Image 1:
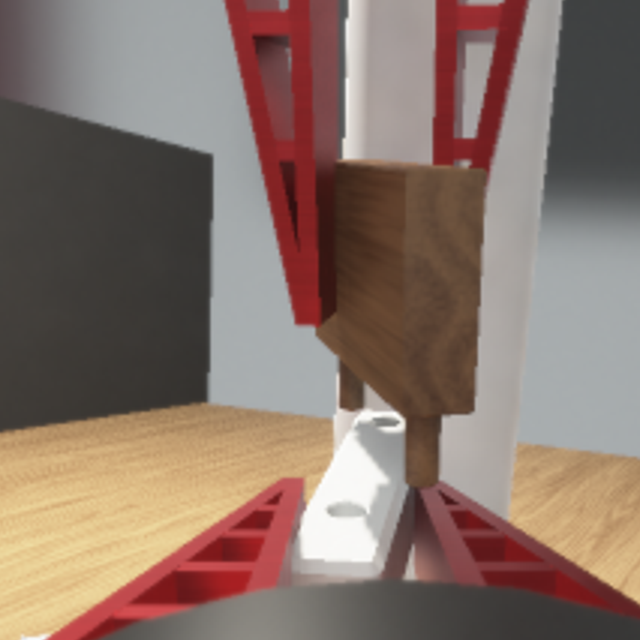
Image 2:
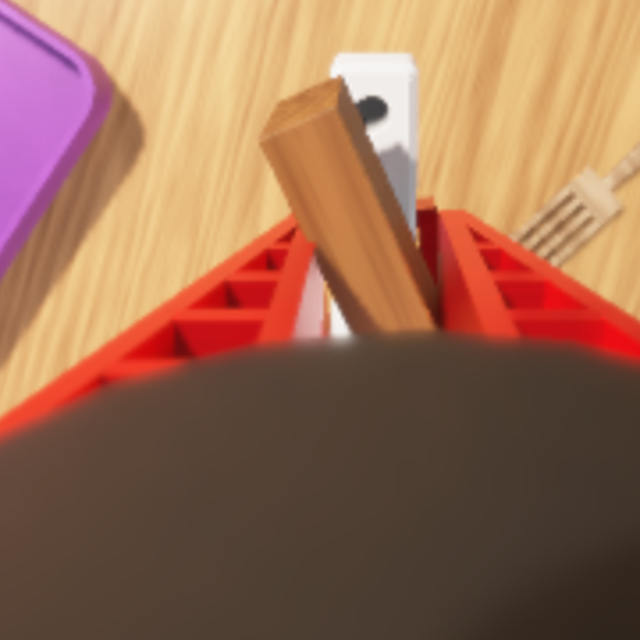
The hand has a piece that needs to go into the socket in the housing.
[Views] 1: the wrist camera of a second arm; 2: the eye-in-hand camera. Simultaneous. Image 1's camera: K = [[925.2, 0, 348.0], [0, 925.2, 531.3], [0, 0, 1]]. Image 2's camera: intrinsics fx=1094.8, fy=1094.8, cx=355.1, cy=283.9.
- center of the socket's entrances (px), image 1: (368, 460)
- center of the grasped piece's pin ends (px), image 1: (382, 441)
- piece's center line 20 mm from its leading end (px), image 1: (383, 331)
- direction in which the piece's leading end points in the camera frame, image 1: [0.01, 0.92, 0.40]
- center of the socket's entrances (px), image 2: (371, 240)
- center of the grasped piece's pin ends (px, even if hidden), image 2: (383, 232)
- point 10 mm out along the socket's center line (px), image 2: (370, 257)
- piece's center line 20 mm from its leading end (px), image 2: (385, 265)
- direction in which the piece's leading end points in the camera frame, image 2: [0.01, -0.31, 0.95]
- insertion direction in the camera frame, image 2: [0.02, -0.33, 0.95]
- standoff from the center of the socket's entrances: 2.9 mm
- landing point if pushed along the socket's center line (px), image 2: (383, 228)
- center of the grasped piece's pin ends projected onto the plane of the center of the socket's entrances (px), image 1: (382, 456)
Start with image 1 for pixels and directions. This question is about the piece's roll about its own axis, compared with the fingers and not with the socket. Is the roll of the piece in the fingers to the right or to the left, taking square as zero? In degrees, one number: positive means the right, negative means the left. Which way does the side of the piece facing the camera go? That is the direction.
24
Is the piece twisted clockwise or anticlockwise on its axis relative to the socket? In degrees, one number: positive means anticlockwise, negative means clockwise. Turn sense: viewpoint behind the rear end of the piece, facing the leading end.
24
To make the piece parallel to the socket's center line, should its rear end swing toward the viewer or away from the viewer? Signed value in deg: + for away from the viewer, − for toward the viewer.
-1
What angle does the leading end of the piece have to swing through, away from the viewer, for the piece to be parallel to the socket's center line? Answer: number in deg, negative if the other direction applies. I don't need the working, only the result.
1
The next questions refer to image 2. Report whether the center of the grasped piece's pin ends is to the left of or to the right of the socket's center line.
right
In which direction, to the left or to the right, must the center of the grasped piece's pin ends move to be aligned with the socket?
left
